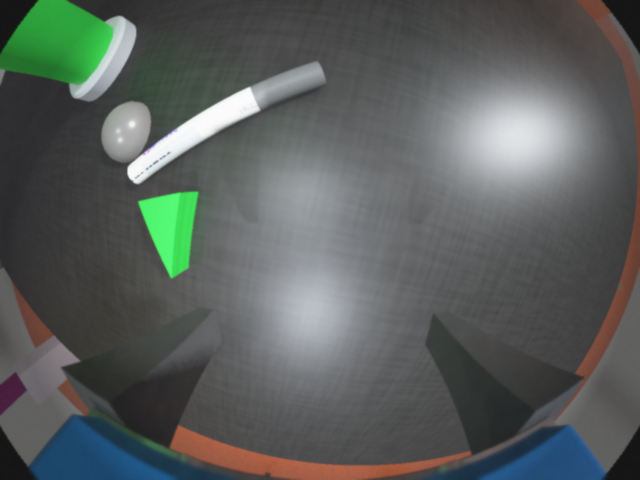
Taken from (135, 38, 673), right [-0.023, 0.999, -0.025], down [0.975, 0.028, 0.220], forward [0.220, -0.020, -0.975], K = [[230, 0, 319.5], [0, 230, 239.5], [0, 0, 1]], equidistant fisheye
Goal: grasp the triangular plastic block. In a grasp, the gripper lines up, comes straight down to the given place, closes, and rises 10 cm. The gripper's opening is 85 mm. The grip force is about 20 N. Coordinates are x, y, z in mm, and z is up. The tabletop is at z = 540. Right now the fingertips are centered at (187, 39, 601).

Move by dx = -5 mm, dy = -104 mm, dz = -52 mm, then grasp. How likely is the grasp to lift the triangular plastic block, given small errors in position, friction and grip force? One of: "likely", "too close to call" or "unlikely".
likely

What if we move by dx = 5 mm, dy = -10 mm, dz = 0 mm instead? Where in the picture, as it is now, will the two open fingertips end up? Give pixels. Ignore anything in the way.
(199, 330) and (403, 339)

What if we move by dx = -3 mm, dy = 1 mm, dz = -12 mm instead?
(231, 306) and (422, 308)

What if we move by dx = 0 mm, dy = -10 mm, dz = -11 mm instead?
(210, 309) and (399, 316)

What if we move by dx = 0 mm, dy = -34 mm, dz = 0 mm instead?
(155, 312) and (344, 332)

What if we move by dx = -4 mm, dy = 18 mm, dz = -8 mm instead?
(263, 313) and (458, 309)

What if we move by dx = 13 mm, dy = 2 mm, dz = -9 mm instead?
(234, 339) and (419, 341)
